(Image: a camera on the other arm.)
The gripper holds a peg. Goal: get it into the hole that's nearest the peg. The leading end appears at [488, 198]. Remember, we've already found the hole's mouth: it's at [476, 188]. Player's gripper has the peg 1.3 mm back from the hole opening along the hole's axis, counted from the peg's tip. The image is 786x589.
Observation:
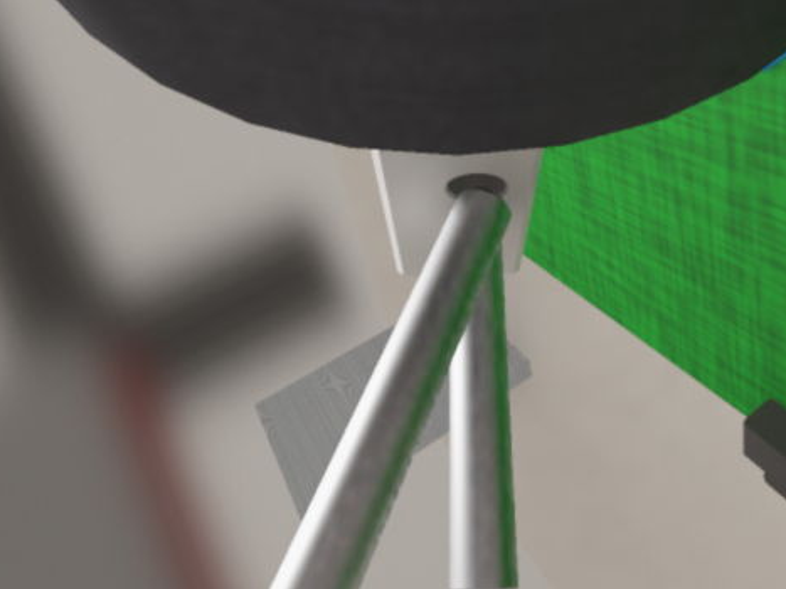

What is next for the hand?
Swing the peg's rear end 23 degrees right and 6 degrees away from the camera, pivoting on its leading end. Move the peg 1.6 mm left and 0.8 mm toward the camera. Then slide it straight in.
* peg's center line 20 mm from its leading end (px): [430, 330]
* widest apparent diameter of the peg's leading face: 37 px
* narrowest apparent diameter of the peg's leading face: 18 px
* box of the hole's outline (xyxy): [447, 174, 505, 201]
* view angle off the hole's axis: 63 degrees
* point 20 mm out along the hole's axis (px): [480, 334]
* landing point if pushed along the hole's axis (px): [488, 190]
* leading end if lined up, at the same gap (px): [476, 196]
